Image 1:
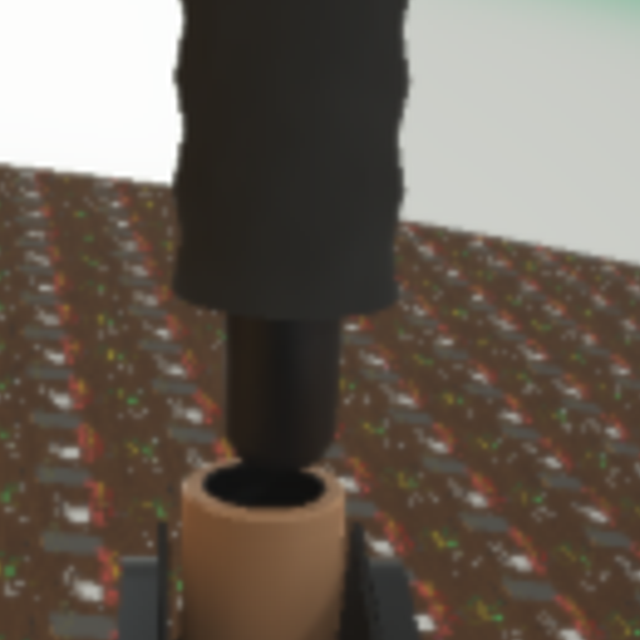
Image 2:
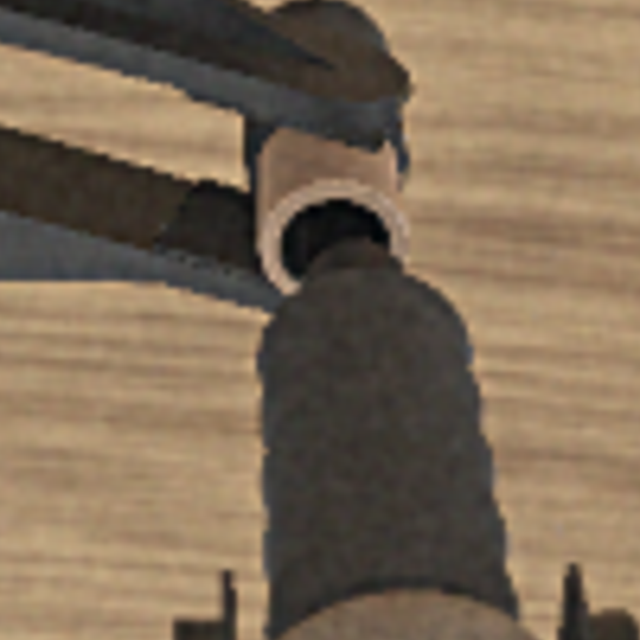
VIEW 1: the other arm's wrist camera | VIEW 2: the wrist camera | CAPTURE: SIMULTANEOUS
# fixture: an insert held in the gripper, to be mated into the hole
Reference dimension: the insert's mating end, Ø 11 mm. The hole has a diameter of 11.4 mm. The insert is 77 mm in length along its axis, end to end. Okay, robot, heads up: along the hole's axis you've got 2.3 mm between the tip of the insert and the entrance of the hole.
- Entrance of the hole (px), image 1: [264, 485]
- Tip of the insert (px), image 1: [279, 454]
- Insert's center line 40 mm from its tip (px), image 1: [292, 38]
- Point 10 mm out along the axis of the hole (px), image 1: [267, 386]
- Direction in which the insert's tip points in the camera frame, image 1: [0.00, 0.87, 0.49]
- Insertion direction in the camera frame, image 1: [0.00, 0.87, 0.49]
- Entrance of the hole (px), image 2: [335, 248]
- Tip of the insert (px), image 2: [355, 274]
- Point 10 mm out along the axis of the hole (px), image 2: [339, 296]
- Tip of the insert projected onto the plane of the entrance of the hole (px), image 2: [353, 263]
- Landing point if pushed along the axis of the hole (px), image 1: [278, 475]

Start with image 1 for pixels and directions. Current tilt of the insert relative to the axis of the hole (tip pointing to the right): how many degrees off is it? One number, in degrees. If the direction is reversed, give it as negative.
0

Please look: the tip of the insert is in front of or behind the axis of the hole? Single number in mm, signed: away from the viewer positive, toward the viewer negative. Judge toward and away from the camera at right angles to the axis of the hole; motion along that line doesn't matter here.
+2

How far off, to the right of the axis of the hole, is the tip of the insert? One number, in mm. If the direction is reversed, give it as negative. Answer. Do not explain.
+1

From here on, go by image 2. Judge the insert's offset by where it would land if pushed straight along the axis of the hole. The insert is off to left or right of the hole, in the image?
Right

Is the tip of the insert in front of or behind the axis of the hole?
Behind

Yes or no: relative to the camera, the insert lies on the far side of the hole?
Yes
